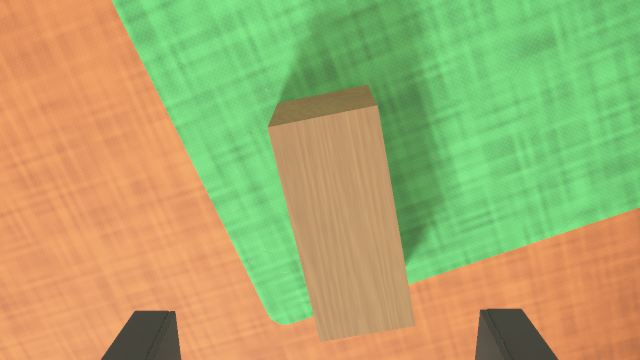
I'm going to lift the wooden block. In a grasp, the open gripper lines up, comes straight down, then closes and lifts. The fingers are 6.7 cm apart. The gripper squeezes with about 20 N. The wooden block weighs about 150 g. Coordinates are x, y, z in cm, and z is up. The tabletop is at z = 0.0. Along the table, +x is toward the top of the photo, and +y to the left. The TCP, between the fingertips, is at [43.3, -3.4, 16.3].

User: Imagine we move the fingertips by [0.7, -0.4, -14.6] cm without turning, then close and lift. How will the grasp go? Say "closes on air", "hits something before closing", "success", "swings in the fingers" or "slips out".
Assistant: success

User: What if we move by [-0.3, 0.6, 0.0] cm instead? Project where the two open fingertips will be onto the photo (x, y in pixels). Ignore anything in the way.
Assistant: [154, 348] and [449, 346]
